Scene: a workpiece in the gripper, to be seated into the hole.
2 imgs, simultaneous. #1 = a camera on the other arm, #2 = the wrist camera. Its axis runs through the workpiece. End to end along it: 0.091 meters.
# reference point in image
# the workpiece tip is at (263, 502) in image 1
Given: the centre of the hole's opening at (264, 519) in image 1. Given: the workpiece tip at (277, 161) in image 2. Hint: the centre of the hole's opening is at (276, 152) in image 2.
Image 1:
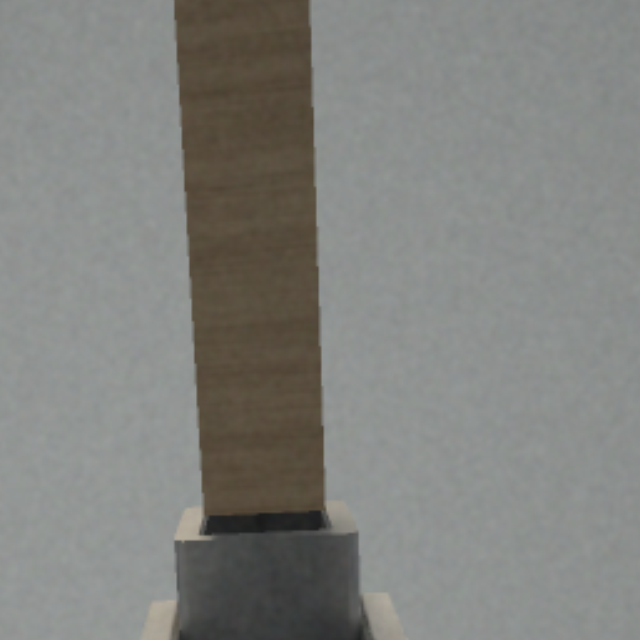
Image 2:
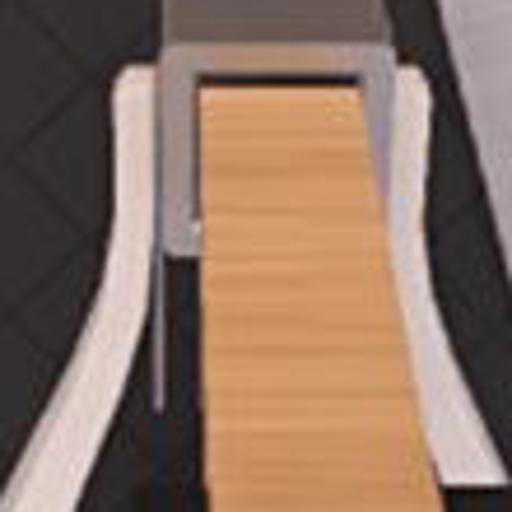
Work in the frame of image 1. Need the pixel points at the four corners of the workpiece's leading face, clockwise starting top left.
(208, 495), (318, 489), (325, 510), (203, 516)
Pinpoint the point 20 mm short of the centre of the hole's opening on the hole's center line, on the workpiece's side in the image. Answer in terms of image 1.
(258, 379)
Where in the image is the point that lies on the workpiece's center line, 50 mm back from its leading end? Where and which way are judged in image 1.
(247, 132)
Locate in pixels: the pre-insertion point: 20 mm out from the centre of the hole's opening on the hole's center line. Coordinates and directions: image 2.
(285, 233)
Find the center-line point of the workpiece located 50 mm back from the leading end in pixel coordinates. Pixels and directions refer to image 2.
(301, 397)
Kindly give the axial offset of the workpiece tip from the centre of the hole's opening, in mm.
2 mm
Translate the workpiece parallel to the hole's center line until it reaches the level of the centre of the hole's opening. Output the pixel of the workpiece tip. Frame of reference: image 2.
(276, 152)
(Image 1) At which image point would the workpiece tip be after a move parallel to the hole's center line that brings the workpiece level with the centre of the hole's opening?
(264, 519)
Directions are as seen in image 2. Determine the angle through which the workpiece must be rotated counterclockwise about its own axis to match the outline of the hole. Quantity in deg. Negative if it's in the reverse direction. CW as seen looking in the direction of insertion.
0
